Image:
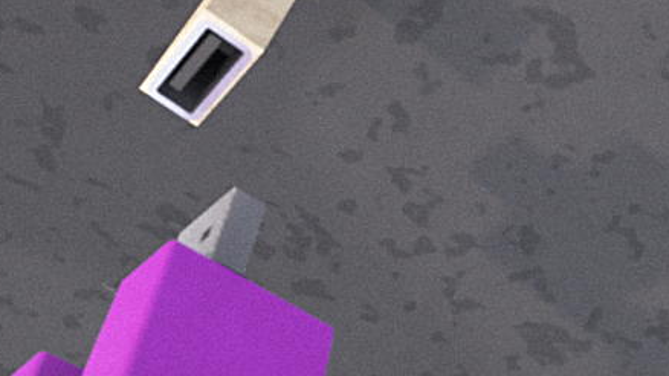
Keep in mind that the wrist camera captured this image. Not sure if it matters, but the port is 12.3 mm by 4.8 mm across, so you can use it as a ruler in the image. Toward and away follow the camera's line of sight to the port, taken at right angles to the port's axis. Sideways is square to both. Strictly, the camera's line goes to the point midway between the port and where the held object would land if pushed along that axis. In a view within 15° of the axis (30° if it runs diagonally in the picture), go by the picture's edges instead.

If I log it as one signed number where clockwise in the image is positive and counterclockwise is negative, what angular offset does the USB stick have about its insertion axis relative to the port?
4.3°
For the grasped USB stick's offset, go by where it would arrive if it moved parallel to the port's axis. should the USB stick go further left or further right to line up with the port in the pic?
further left
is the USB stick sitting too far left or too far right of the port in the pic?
too far right
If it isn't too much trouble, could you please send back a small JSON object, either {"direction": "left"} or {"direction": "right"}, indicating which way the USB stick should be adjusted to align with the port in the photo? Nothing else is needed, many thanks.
{"direction": "left"}
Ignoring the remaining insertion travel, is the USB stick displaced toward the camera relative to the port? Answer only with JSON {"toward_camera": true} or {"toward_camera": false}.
{"toward_camera": false}
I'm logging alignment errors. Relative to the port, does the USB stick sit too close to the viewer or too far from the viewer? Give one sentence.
It sits too far from the viewer.
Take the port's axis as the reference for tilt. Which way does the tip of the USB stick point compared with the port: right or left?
Left
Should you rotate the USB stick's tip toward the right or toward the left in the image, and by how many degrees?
Toward the right, 6.6°
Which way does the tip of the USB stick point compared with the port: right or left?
Left
